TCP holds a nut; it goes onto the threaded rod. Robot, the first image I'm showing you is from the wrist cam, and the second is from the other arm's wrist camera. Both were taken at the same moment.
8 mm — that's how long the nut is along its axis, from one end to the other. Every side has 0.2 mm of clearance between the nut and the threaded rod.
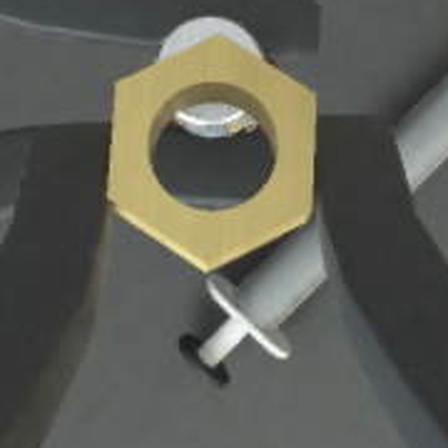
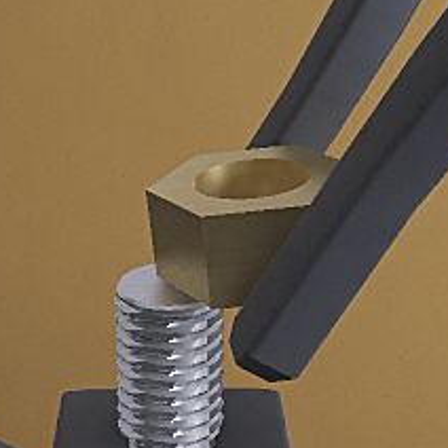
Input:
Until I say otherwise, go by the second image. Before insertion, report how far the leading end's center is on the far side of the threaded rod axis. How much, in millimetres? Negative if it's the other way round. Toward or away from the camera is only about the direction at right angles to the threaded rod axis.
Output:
1.2
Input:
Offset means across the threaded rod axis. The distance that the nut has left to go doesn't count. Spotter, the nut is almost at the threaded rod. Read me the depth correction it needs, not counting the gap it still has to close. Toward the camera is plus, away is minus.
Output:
+1.2 mm
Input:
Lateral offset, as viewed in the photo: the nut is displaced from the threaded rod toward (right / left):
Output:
Right
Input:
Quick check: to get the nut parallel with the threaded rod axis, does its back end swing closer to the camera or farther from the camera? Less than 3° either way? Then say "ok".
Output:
ok
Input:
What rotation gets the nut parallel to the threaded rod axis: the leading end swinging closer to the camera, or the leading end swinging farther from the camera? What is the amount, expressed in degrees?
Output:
Farther, 1°
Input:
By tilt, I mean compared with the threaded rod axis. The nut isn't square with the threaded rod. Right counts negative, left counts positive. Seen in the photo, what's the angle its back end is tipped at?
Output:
6°
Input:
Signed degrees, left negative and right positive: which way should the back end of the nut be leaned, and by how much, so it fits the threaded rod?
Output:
+6°
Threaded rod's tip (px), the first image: (209, 69)
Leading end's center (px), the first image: (213, 162)
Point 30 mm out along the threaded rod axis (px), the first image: (194, 13)
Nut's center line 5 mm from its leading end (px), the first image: (212, 152)
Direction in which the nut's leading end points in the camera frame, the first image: [0.01, 0.25, 0.97]
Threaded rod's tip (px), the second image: (169, 283)
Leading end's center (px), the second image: (259, 267)
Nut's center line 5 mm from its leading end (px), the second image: (255, 215)
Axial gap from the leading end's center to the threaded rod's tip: 1.1 mm
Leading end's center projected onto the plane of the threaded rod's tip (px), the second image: (259, 279)
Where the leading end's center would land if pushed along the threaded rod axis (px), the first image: (213, 163)
